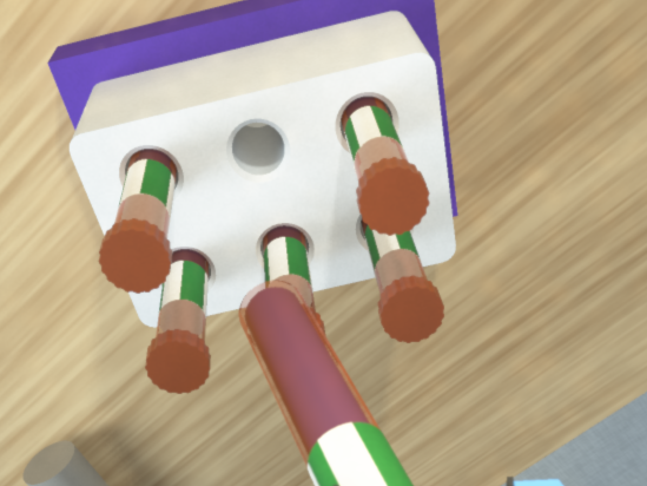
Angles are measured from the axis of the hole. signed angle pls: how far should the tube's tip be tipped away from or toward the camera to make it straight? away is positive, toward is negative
+2°

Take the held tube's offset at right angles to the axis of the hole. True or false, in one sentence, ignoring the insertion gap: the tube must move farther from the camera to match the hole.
True, it must move farther from the camera.

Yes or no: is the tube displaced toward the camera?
Yes

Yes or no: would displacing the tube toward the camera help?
No

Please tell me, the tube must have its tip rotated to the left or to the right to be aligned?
To the right.

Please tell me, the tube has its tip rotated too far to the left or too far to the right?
Too far to the left.
